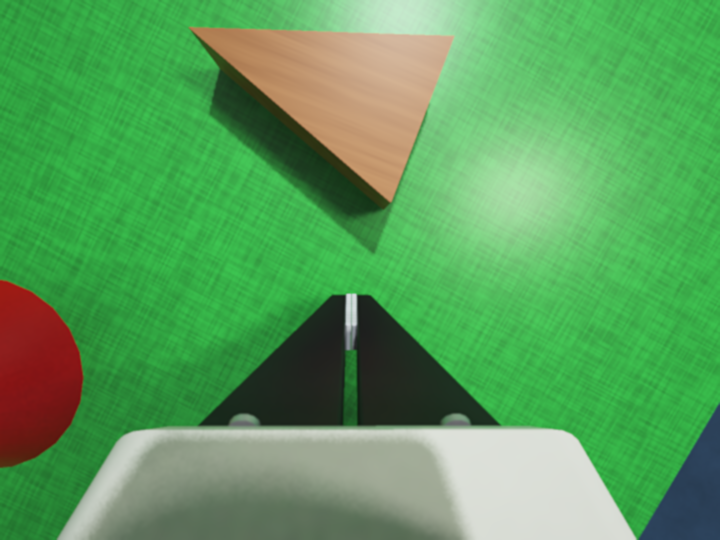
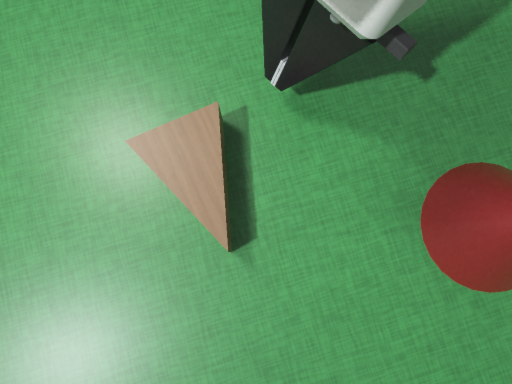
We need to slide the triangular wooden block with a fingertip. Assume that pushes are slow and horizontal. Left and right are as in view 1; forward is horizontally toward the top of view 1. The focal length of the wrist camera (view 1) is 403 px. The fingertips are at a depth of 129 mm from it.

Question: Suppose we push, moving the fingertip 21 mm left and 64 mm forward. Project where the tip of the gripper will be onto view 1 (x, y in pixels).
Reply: (283, 101)

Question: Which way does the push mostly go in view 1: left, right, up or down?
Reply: up

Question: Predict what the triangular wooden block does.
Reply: It slides, and turns clockwise by about 15° (seen from above).

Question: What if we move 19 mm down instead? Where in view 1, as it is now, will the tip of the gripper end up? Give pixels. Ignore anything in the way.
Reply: (351, 297)

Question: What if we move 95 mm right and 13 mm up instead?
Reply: (674, 311)

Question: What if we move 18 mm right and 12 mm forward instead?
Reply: (407, 266)
